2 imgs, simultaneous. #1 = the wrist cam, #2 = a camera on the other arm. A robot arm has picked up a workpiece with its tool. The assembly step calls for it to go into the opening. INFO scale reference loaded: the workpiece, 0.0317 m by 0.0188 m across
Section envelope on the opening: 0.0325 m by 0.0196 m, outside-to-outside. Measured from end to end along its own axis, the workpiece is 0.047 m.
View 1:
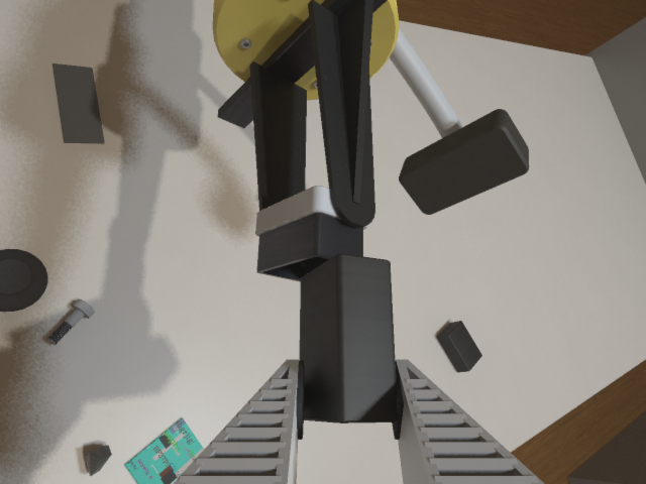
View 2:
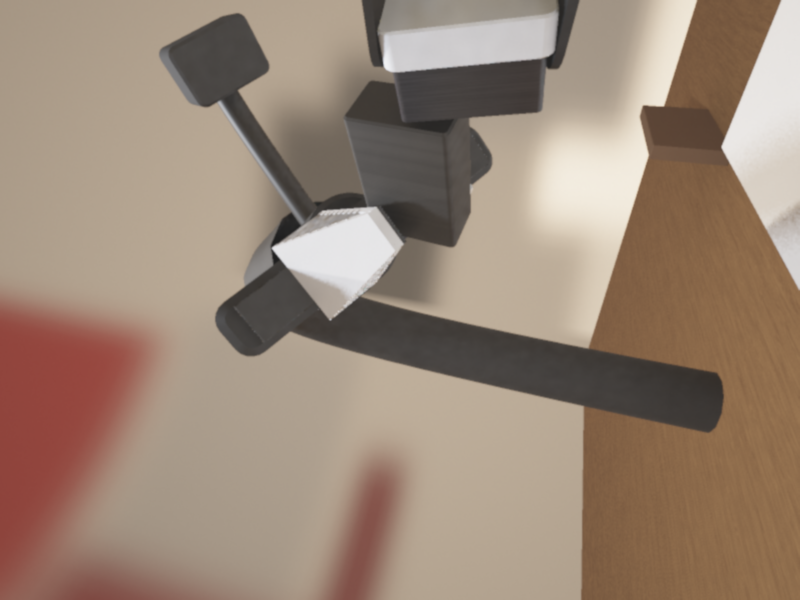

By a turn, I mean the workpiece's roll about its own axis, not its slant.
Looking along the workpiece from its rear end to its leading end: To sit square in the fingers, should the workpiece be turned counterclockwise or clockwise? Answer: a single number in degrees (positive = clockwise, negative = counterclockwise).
-24
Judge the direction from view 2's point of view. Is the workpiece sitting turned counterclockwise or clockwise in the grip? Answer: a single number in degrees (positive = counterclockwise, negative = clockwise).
24
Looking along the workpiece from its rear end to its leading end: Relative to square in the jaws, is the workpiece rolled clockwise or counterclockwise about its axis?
Clockwise
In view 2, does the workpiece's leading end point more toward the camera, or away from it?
Toward
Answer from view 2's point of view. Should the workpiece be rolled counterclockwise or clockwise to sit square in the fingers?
Clockwise
